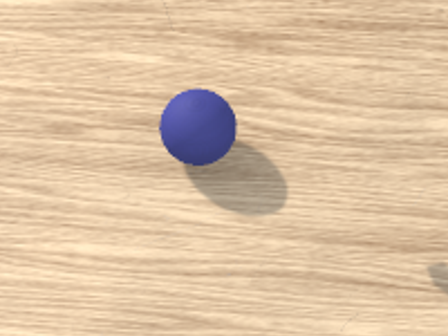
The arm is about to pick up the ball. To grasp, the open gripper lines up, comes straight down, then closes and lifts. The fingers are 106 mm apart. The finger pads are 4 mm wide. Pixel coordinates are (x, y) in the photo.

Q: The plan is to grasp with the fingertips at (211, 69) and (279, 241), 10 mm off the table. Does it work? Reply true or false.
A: false
